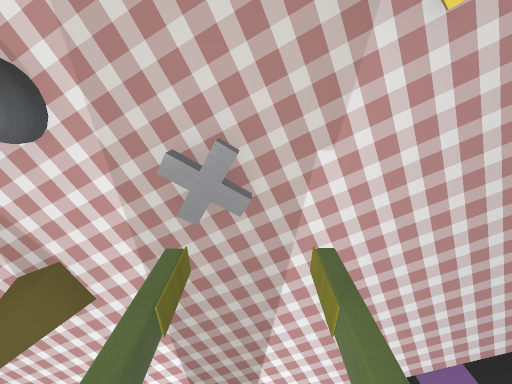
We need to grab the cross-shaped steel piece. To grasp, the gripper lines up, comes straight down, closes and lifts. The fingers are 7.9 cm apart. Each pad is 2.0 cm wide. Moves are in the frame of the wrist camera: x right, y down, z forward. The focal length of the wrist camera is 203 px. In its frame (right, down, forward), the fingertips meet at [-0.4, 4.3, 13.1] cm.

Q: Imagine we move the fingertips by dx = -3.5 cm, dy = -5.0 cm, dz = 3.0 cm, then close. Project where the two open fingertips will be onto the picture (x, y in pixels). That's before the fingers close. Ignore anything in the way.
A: [157, 183] and [257, 183]

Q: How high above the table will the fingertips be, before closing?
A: 0.7 cm

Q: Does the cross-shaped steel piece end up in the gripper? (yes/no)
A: yes

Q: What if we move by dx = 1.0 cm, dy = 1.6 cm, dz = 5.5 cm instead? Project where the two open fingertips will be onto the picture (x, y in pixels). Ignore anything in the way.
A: [219, 257] and [305, 256]

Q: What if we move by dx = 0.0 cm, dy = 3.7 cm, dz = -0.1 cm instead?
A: [188, 316] and [311, 316]

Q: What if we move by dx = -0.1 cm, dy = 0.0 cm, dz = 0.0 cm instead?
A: [187, 258] and [309, 258]

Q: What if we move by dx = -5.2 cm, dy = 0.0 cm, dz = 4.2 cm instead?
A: [145, 242] and [237, 242]

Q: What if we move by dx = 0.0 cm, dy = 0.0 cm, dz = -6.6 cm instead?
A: [123, 325] and [366, 325]

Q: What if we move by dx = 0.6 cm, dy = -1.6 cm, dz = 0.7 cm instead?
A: [201, 231] and [317, 231]

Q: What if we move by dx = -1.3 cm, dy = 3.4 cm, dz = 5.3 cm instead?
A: [194, 277] and [281, 277]

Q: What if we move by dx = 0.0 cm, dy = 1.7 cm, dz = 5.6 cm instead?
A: [209, 257] and [294, 256]
